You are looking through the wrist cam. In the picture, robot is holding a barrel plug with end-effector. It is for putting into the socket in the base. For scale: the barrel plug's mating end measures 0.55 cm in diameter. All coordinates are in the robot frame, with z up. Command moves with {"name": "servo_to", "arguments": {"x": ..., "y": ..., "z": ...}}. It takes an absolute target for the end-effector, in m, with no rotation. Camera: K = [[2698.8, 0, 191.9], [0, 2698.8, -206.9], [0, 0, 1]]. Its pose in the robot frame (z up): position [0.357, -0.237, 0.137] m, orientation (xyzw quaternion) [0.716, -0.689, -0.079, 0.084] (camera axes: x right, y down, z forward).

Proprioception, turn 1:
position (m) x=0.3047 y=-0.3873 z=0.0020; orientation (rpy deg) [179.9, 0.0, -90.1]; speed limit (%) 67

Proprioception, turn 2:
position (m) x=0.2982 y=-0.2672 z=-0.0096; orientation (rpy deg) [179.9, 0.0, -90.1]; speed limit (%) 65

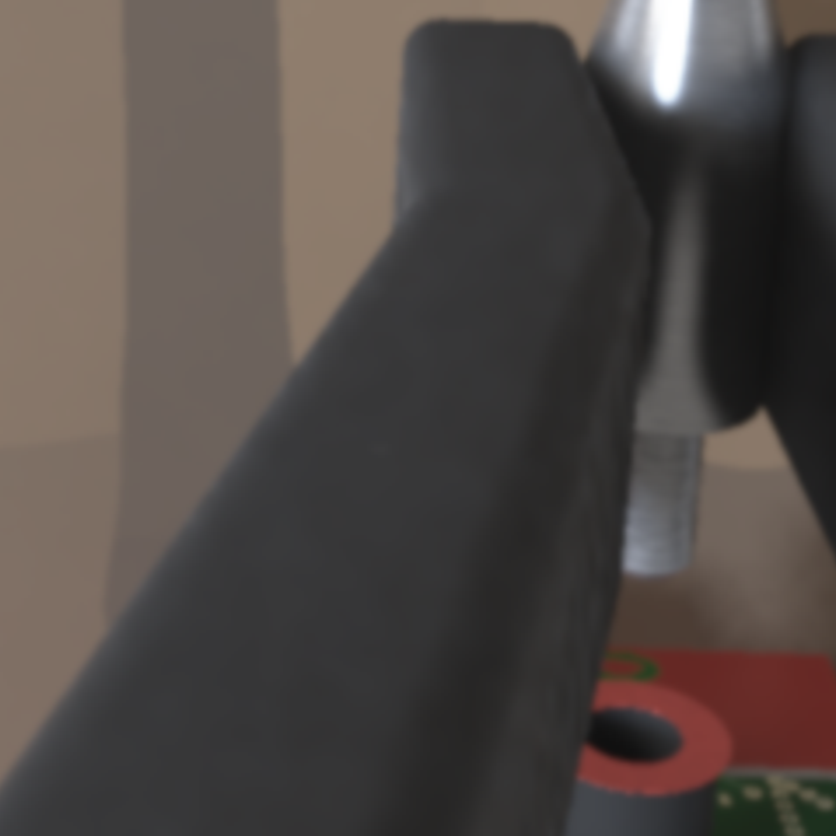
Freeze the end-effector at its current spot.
{"name": "servo_to", "arguments": {"x": 0.2982, "y": -0.2672, "z": -0.0096}}
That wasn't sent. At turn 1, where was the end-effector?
x=0.3047 y=-0.3873 z=0.0020
